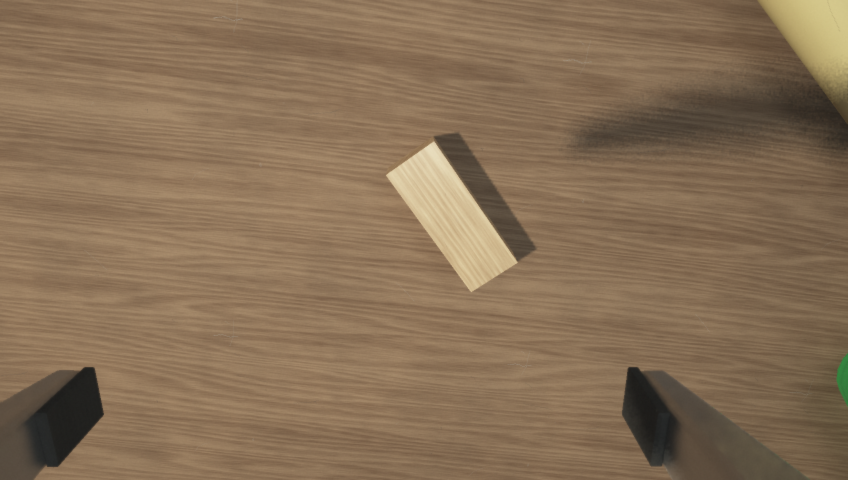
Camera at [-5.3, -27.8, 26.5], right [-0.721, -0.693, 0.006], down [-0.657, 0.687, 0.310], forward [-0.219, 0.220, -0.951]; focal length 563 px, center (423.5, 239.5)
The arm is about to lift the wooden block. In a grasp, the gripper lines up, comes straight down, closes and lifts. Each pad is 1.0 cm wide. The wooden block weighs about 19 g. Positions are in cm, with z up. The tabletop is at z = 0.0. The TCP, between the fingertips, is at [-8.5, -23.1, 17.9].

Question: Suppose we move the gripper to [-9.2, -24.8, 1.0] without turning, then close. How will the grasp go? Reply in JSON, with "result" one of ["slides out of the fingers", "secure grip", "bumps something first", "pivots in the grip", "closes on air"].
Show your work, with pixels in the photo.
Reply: Open fingertips: [335, 167] and [536, 167]
Their height above the table: 1.0 cm
Way in: clear.
The fingers overlap it by 0.7 cm from their tips.
Width at the pads: 3.2 cm
Once gripped, the pads press on it about 15° from head-on.
Weight: about 19 g
Center of mass: [452, 215], 2.7 cm horizontally from the middle of where it's gripped
The pads can hold that.
Answer: {"result": "secure grip"}
